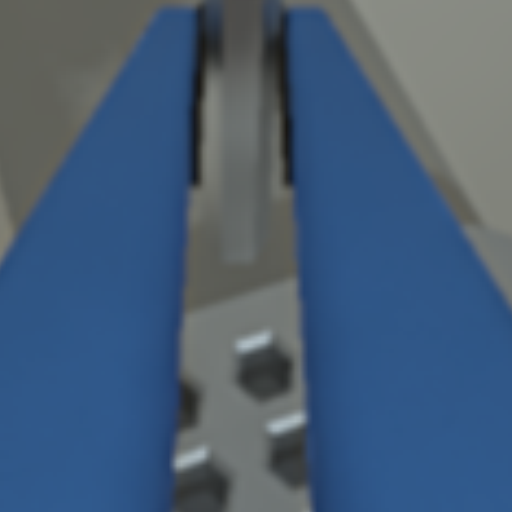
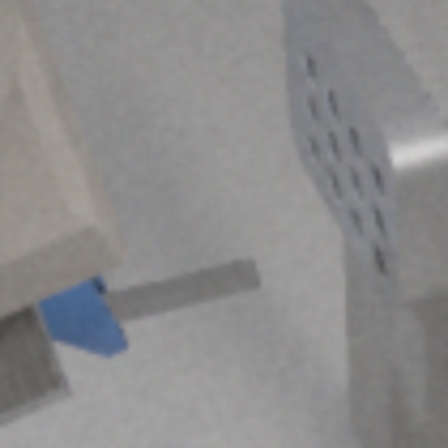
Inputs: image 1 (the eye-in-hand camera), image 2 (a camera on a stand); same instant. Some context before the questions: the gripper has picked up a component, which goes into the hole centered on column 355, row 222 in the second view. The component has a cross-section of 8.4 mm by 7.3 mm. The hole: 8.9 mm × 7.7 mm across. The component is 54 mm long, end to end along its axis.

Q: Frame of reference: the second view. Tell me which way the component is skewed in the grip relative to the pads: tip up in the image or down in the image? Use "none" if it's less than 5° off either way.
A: none
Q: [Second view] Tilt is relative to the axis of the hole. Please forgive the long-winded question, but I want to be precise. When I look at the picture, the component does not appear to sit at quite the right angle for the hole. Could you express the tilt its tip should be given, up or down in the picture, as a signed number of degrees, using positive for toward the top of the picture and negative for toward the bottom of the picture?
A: +1.9°
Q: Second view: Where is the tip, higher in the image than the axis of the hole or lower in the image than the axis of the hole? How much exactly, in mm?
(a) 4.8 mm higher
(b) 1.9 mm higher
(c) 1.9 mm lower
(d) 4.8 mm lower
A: d
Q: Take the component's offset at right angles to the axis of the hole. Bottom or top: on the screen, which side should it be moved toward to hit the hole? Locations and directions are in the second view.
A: top
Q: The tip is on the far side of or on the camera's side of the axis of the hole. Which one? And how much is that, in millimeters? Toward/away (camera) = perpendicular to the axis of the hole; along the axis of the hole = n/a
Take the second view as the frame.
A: far side, 0.8 mm
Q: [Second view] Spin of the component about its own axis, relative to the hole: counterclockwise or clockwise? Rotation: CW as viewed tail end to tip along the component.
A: clockwise
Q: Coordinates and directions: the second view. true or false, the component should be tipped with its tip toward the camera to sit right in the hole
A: true
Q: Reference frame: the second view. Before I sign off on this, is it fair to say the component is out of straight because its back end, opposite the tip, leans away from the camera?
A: No
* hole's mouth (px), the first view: (264, 367)
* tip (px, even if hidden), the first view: (236, 238)
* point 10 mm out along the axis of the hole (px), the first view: (265, 328)
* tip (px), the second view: (254, 272)
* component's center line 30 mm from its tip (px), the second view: (133, 303)
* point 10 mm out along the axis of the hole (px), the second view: (316, 233)
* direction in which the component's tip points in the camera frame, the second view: [0.91, -0.26, 0.32]
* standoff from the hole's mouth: 26.7 mm
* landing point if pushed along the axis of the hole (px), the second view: (359, 242)
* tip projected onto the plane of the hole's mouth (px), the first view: (236, 349)
